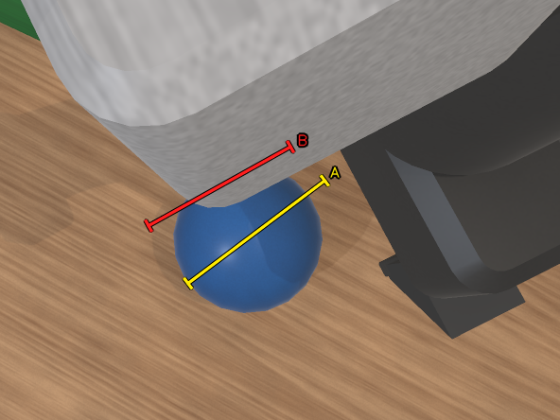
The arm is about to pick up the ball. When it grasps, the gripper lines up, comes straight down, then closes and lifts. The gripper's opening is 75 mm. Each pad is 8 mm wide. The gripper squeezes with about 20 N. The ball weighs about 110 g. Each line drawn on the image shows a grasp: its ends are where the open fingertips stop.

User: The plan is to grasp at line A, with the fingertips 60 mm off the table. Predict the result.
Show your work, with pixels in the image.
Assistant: Open fingertips: (188, 283) and (324, 180)
Way in: clear.
The fingers overlap it by 10 mm from their tips.
They meet a corner or a slope.
That's too steep for friction to hold.
Answer: It slips out of the fingers as they lift.
